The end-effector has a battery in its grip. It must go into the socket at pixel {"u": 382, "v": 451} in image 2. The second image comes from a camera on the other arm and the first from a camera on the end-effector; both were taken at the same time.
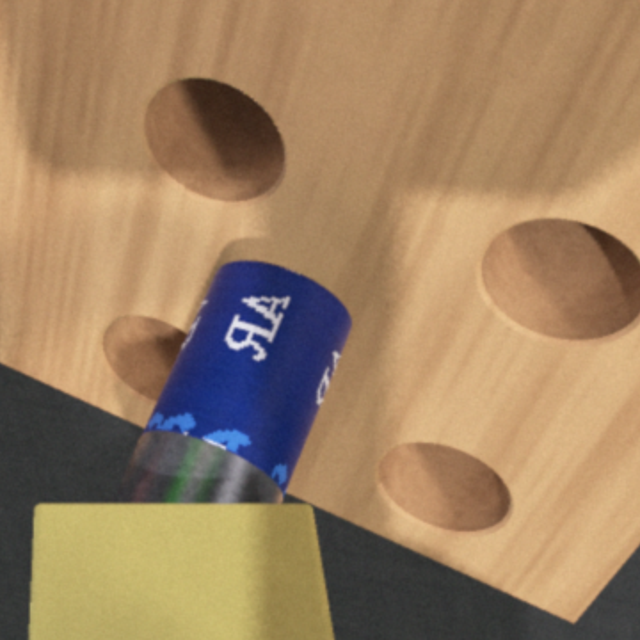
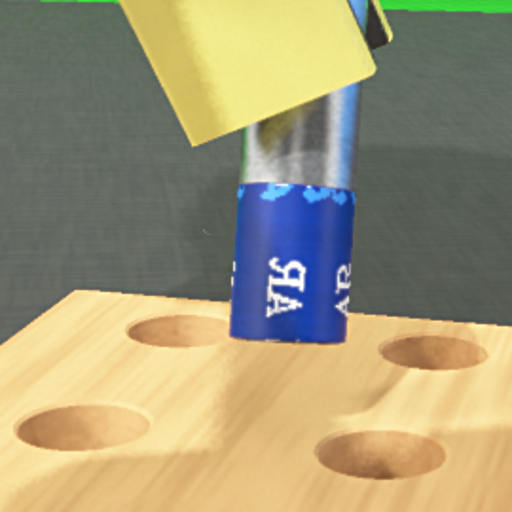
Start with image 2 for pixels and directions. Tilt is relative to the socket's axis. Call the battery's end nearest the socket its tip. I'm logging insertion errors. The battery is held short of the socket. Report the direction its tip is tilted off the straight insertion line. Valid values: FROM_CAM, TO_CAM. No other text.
TO_CAM

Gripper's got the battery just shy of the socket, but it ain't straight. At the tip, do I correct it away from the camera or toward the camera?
Away

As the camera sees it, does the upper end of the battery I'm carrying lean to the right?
Yes

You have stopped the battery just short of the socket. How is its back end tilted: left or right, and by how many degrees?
Right, 2.3°

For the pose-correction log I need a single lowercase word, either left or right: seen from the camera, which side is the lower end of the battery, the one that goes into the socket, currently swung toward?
left

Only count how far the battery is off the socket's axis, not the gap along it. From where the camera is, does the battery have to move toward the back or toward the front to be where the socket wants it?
front

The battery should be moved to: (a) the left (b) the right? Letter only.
b

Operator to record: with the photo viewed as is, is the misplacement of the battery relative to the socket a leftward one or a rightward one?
Leftward

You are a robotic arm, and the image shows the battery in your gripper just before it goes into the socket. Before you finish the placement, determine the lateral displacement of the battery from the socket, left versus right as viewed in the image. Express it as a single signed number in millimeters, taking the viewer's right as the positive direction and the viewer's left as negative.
-11.8 mm
